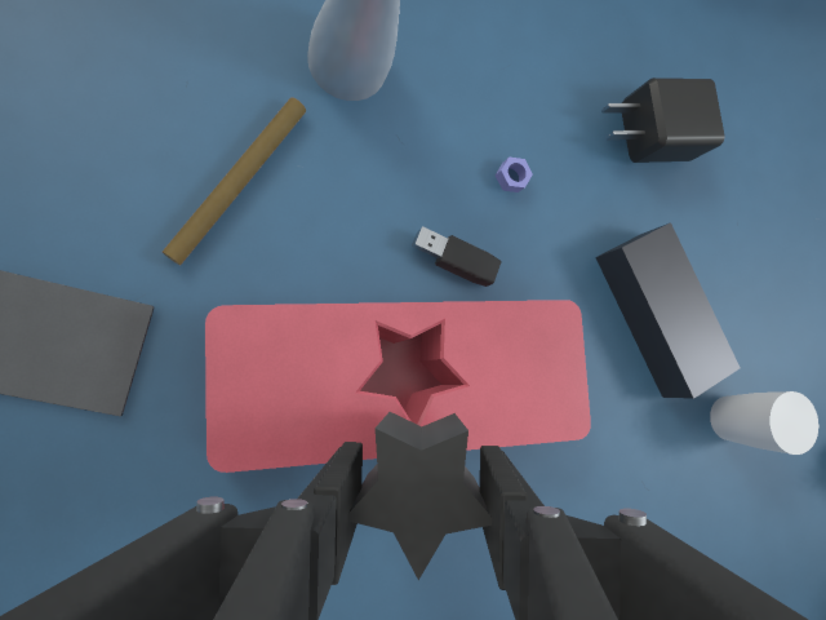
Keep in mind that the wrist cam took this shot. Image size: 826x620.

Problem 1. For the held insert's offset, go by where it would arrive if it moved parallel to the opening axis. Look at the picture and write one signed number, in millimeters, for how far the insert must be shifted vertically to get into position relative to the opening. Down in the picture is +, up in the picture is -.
-28.6 mm

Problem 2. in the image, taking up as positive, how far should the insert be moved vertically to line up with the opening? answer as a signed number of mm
+28.6 mm

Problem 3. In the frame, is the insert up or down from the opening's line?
It's down from the line in the frame.

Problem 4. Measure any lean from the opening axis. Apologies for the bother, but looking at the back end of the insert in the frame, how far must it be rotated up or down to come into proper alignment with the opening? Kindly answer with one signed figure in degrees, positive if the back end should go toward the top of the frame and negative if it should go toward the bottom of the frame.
+4°

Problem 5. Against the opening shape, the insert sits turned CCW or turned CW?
CW

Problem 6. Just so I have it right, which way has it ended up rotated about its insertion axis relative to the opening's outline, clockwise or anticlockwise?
Clockwise

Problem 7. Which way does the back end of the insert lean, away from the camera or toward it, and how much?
Toward the camera, 16 degrees.

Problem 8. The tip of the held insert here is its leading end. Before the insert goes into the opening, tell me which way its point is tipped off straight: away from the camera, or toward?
Away
